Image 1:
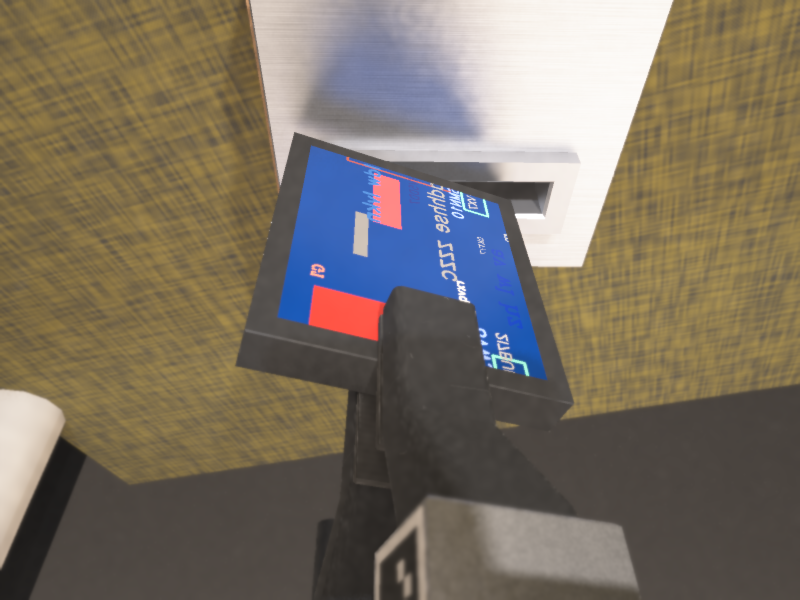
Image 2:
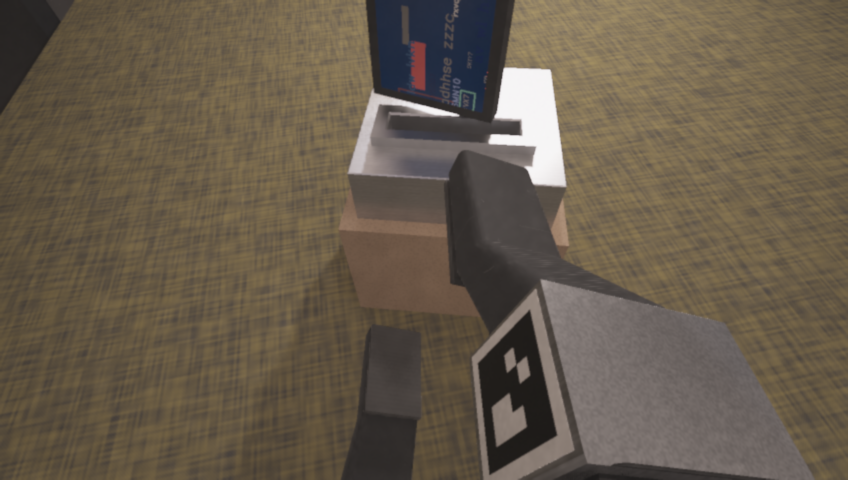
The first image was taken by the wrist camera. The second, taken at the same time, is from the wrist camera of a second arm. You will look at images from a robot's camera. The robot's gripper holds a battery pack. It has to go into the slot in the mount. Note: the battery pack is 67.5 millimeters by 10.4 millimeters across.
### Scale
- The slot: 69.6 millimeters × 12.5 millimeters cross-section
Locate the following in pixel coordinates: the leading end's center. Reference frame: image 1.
(401, 182)

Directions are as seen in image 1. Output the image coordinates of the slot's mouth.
(437, 199)

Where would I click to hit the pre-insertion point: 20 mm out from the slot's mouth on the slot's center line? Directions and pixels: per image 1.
(440, 240)

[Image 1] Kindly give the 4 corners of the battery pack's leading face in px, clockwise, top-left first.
(294, 131), (510, 199), (495, 226), (286, 163)

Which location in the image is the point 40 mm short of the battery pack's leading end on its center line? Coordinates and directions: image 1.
(406, 265)

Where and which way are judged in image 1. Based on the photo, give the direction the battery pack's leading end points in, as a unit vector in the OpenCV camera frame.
[-0.02, -0.67, 0.74]

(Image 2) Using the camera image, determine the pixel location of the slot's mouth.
(454, 123)

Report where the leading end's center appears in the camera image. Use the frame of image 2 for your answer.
(433, 103)

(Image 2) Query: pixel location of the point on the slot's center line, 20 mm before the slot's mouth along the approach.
(455, 90)

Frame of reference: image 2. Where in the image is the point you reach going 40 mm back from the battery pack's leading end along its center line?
(436, 25)

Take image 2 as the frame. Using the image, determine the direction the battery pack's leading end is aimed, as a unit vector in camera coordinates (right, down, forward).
[-0.01, 0.66, 0.75]

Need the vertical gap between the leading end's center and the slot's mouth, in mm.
5.0 mm

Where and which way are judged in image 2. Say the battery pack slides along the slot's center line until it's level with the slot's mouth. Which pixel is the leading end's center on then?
(433, 111)

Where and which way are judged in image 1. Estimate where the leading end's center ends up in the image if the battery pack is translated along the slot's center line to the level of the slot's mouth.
(401, 172)

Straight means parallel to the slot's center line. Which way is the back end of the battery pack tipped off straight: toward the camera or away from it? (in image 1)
The back end is tipped toward the camera.

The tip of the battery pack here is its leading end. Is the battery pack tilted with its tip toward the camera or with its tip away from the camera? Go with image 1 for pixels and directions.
It's tilted 5° with its tip away from the camera.

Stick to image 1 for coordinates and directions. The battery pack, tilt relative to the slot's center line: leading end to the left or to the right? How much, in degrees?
left, 1 degree

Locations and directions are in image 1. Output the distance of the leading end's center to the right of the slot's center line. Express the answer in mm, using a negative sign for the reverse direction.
-10.6

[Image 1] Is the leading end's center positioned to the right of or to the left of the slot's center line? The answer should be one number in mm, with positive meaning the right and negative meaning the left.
-10.6

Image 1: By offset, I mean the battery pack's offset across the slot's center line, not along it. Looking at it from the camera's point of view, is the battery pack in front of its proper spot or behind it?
front

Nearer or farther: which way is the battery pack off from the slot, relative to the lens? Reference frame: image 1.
Nearer

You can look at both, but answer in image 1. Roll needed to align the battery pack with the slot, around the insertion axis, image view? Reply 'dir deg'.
ccw 19

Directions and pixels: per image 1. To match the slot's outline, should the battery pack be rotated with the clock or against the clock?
against
